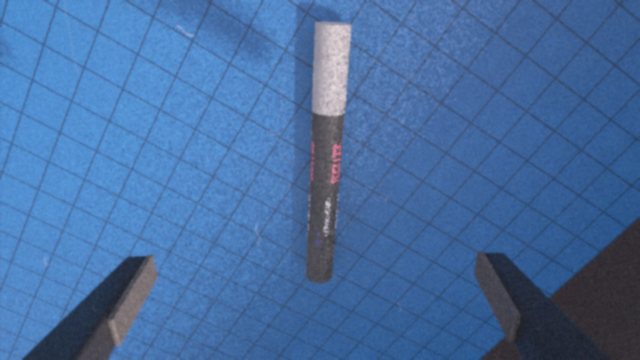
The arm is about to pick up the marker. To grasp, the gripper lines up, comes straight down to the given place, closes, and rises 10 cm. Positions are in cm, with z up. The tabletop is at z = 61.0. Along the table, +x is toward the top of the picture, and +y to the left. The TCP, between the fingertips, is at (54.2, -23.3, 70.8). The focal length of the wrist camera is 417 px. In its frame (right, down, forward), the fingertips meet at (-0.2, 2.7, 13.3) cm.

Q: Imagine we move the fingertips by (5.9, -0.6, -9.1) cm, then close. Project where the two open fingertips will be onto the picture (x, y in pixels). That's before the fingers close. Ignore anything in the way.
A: (218, 35) and (442, 32)

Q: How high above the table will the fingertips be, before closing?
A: 0.6 cm

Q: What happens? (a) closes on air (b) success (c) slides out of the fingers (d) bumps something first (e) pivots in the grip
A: b
